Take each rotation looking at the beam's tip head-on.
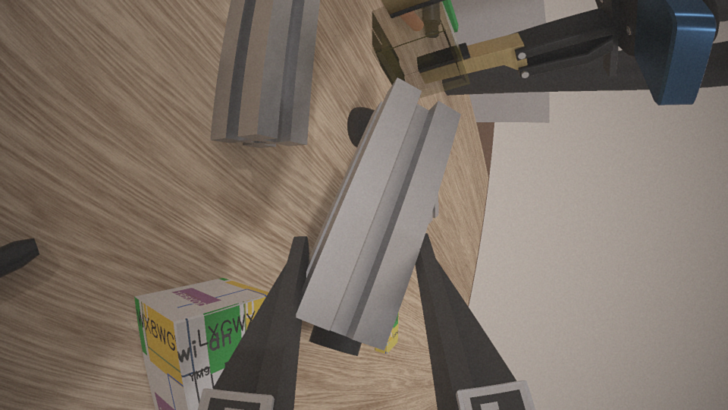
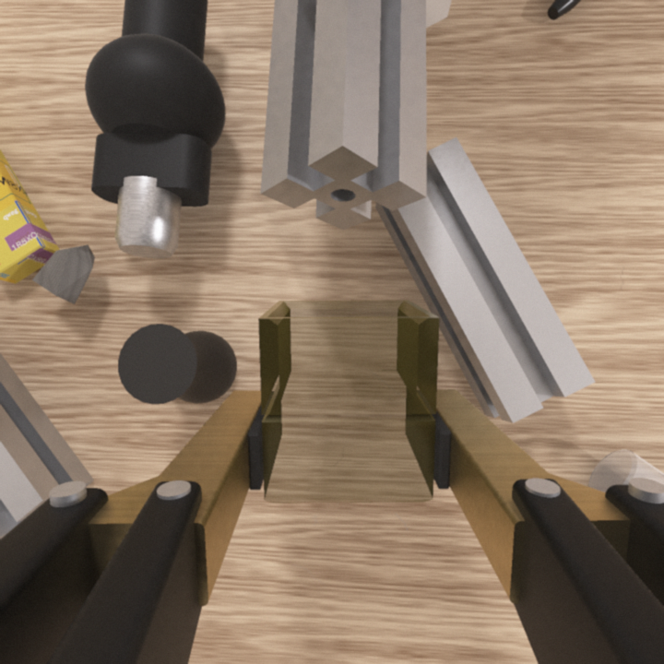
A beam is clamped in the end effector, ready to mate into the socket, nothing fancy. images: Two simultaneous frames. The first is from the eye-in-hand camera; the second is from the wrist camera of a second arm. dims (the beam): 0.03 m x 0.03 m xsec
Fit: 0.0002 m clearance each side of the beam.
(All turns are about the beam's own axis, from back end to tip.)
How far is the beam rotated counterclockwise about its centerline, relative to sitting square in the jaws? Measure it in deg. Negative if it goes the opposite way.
19
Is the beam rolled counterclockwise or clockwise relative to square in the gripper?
Counterclockwise
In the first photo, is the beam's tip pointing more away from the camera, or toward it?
Away
